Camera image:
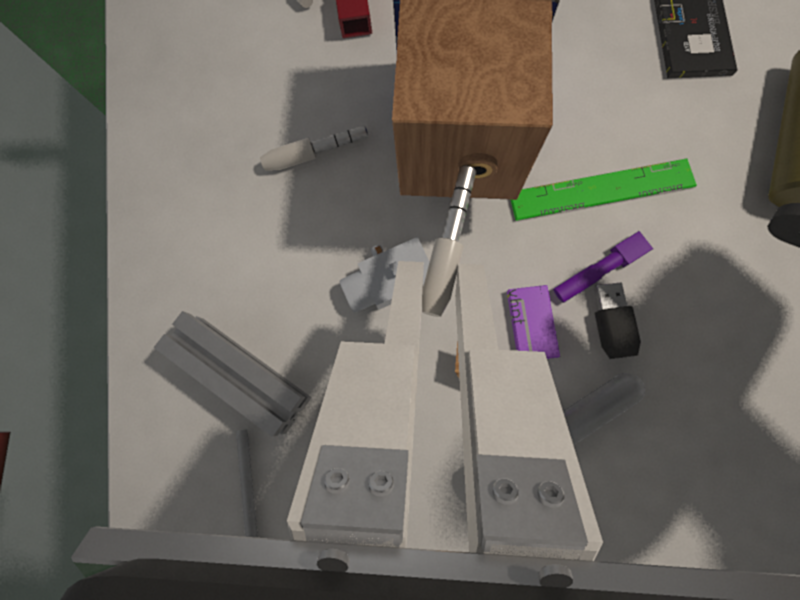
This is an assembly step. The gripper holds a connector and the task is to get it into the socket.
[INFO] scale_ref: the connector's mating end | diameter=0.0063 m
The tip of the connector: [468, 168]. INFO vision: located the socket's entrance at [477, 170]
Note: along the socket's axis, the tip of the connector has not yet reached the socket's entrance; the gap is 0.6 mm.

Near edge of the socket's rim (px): [477, 165]
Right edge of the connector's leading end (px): [474, 169]
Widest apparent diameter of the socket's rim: 19 px
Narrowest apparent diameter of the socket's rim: 9 px
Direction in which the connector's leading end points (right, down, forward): [0.25, -0.96, 0.13]
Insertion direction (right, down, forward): [0.06, -0.98, 0.20]
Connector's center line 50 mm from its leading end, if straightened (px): [464, 298]
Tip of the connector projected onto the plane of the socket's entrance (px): [468, 167]
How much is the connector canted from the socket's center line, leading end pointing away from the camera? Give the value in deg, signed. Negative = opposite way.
-2
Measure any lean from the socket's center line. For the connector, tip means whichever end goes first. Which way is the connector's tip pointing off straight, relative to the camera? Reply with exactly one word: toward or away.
toward
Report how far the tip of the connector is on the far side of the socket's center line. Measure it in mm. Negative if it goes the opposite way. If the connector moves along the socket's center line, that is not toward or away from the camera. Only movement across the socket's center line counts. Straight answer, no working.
-2.8
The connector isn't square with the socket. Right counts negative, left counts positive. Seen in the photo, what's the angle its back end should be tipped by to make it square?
-12°
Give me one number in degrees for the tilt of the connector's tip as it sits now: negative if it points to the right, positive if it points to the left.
-12°
